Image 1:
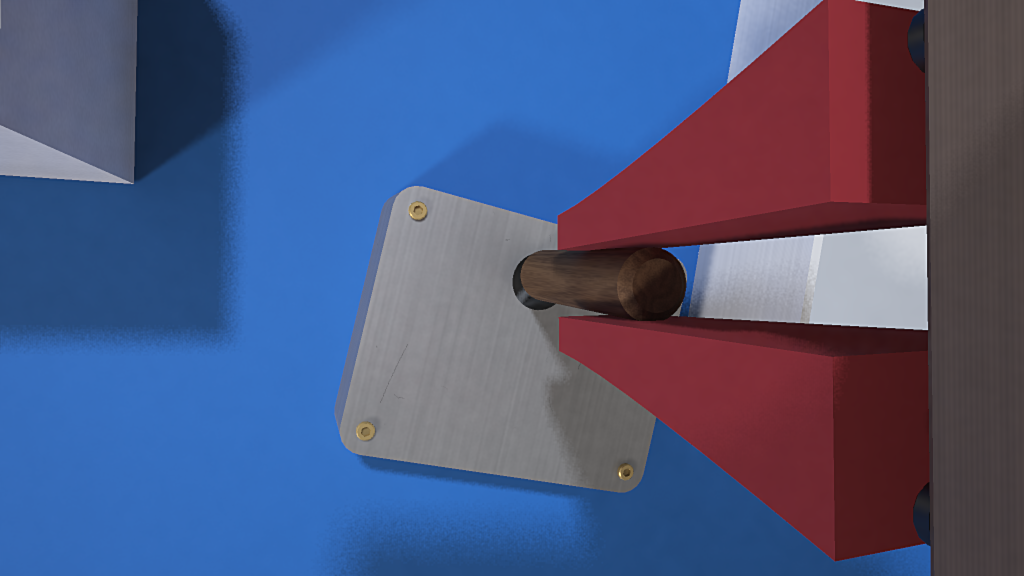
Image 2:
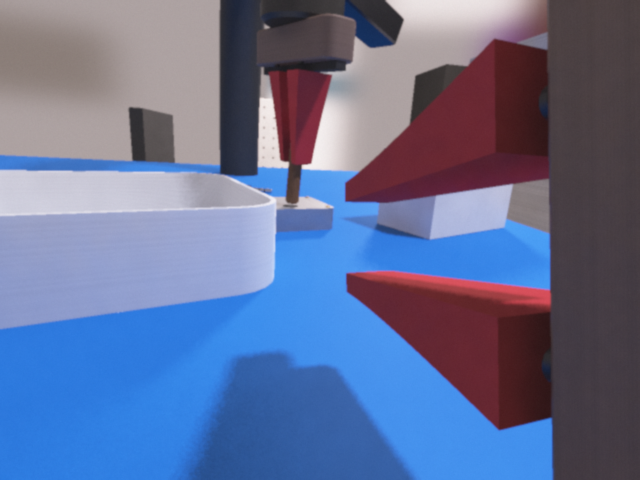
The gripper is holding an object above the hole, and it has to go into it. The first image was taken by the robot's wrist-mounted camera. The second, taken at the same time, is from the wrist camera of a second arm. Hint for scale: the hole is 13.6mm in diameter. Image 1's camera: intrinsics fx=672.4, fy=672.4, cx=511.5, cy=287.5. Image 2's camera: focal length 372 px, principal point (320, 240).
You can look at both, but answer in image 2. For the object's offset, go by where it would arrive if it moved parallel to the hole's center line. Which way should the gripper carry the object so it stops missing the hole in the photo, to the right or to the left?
It should carry it to the left.

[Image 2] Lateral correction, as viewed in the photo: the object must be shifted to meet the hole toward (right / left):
Left

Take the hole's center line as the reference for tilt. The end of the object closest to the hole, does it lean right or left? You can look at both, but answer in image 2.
It leans left.

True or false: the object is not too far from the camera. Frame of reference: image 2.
True

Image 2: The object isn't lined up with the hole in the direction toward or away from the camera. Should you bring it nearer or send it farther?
Farther

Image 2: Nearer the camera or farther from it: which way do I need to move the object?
Farther from it.

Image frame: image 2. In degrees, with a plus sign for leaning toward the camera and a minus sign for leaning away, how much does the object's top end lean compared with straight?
-1.6°
